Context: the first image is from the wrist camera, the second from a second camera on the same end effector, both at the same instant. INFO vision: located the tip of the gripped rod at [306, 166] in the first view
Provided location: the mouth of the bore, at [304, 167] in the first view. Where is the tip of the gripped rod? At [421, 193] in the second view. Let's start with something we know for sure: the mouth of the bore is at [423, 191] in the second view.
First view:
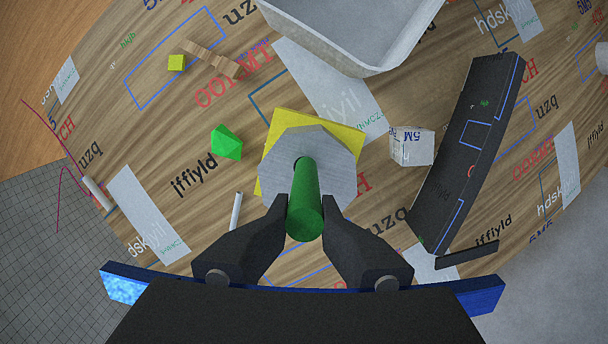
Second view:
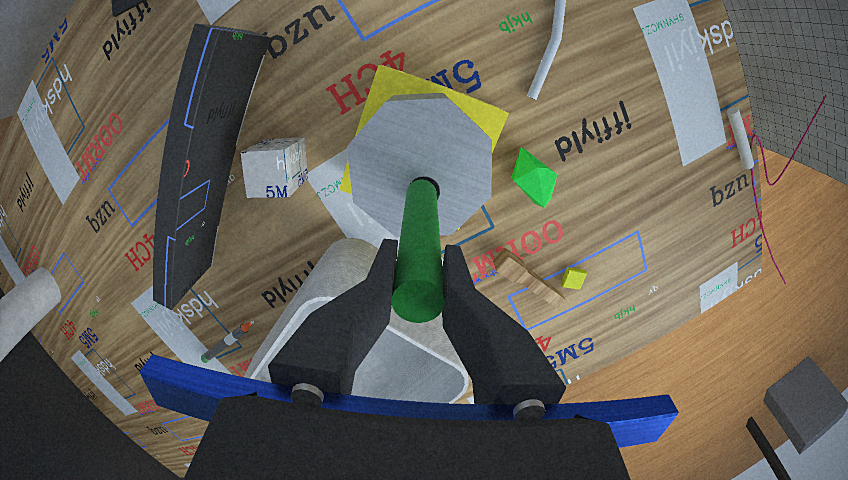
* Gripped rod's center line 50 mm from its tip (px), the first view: [305, 193]
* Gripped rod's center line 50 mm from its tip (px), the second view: [419, 244]
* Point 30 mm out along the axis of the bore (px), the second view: [423, 216]
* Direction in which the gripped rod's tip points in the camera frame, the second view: [0.01, -0.44, 0.90]
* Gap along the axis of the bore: 1 mm
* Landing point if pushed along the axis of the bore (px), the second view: [421, 192]
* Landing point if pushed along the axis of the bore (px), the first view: [306, 166]

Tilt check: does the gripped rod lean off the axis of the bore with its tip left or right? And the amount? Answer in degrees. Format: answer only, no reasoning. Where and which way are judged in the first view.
0°

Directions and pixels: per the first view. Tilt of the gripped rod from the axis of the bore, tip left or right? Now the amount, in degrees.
0°

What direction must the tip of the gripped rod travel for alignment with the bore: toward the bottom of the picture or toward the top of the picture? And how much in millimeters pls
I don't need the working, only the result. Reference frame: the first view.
Down, 1 mm

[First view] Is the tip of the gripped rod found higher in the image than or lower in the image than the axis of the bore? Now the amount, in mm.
Higher, 1 mm

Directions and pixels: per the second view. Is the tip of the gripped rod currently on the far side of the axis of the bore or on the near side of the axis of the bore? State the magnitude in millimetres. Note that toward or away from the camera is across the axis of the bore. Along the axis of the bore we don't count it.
Far side, 1 mm

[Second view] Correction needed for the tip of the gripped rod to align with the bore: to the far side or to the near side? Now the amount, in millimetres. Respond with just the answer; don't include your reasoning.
Near side, 1 mm
